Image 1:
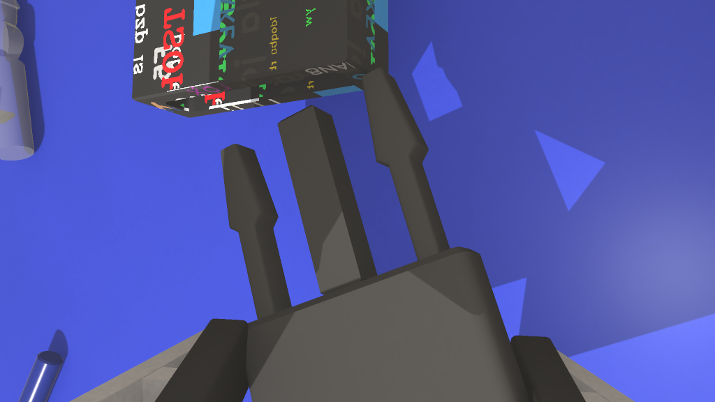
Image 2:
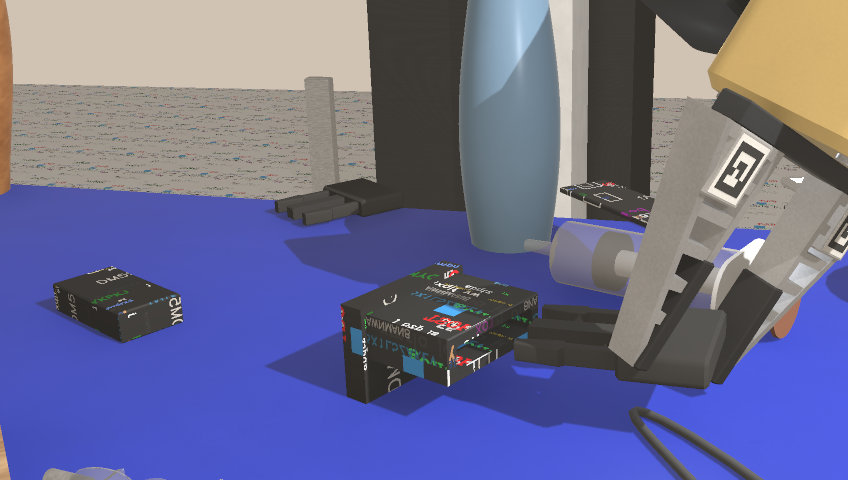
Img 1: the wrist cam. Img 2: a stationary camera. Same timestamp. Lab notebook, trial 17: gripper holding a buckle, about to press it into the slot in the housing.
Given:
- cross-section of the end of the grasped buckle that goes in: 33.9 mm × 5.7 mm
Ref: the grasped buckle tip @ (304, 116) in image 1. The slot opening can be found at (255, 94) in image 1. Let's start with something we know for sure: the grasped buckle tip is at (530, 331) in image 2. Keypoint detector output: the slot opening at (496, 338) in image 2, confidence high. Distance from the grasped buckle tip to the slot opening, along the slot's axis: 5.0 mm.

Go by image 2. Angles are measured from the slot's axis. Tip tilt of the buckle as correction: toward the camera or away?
As correction, the tip should be tilted 15° away from the camera.
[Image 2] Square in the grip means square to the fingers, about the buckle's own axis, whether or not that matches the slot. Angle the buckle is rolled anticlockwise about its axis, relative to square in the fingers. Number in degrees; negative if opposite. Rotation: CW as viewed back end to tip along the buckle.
27
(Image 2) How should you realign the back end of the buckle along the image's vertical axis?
Tilt it down
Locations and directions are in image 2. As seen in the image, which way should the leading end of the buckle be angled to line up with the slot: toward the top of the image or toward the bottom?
top
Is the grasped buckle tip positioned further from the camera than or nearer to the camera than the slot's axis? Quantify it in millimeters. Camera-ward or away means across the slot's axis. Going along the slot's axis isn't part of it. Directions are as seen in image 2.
8.4 mm further
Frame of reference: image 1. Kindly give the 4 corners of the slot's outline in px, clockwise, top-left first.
(161, 102), (337, 71), (359, 84), (190, 112)
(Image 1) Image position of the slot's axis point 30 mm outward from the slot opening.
(252, 276)
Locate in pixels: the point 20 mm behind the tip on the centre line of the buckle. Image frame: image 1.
(336, 236)
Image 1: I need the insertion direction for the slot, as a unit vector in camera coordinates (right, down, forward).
[0.00, -0.99, 0.12]
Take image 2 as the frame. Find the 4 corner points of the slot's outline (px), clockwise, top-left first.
(456, 347), (532, 307), (532, 329), (456, 371)
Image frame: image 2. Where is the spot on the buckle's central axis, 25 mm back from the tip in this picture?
(617, 339)
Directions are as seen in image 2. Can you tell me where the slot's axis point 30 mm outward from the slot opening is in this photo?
(587, 365)
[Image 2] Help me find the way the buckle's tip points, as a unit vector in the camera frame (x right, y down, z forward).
[-0.92, -0.05, 0.39]
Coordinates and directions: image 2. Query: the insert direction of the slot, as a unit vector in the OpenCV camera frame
[-0.75, -0.18, 0.63]
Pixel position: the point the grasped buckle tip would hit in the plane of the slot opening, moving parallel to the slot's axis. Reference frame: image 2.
(516, 327)
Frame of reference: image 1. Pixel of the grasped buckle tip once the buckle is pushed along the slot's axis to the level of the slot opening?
(304, 85)
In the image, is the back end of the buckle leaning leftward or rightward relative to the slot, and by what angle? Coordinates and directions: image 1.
Rightward, 14°
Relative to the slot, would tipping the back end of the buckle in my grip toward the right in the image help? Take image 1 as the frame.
No
